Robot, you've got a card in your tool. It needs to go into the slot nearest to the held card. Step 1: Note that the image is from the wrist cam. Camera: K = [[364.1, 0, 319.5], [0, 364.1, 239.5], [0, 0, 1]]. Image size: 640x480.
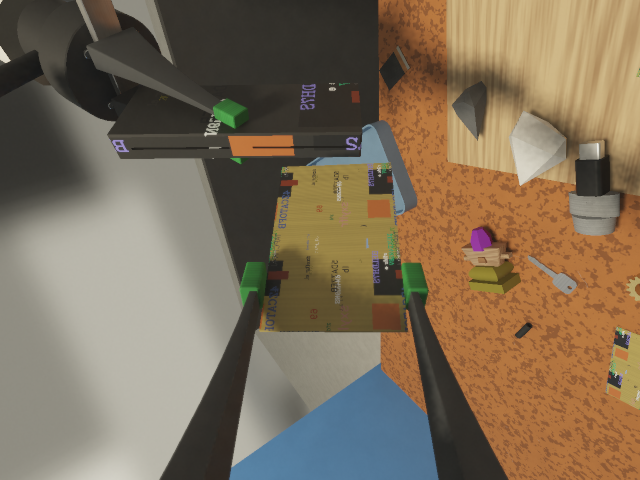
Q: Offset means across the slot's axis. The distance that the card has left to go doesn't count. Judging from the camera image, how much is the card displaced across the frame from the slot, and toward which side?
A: 18 mm toward the right
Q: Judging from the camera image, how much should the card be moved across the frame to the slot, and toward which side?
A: 18 mm toward the left
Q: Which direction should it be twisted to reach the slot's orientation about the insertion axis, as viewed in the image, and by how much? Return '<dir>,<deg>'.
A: clockwise,4
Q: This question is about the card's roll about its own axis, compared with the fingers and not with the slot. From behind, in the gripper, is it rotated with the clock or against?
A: against
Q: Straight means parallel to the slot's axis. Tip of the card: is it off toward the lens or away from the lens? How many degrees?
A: Toward the lens, 5°
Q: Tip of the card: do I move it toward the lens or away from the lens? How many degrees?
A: Away from the lens, 5°
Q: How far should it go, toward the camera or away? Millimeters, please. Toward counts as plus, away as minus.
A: -5 mm
